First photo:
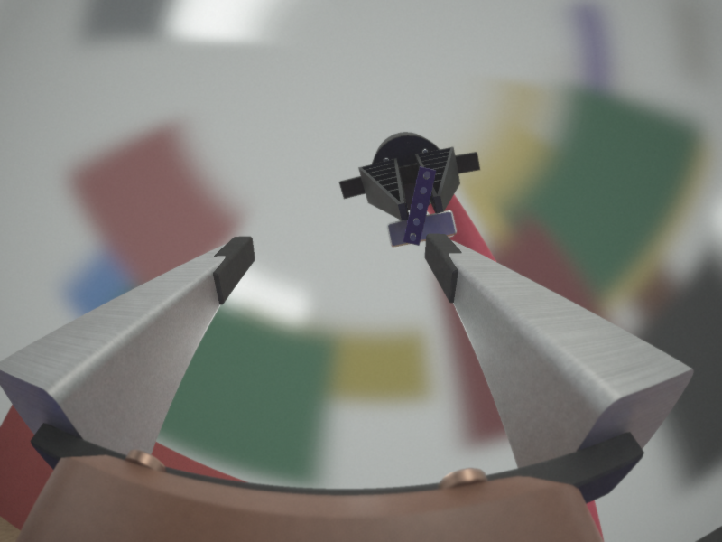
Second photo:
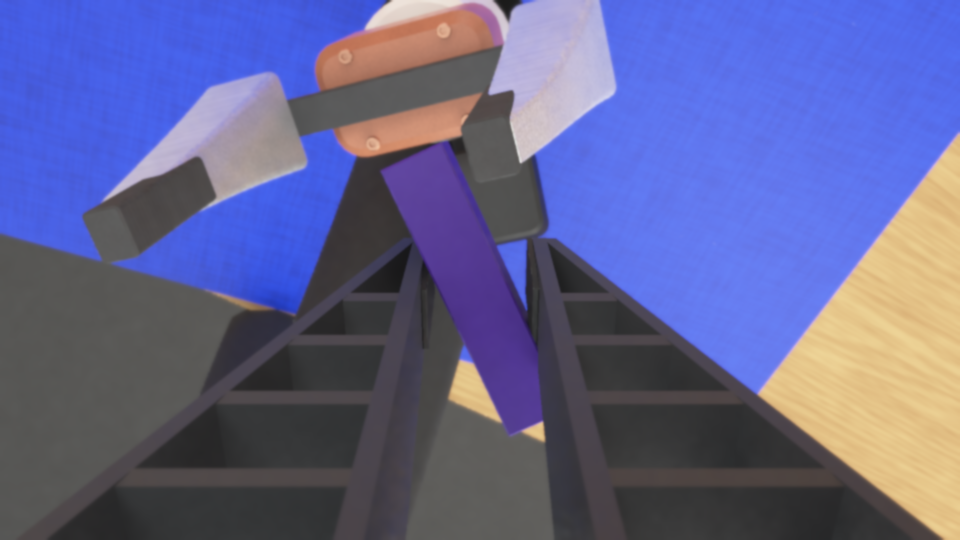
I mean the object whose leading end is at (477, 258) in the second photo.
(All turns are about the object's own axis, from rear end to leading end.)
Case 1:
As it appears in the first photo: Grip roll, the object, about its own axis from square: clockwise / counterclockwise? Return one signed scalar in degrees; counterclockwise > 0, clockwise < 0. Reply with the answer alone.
-25
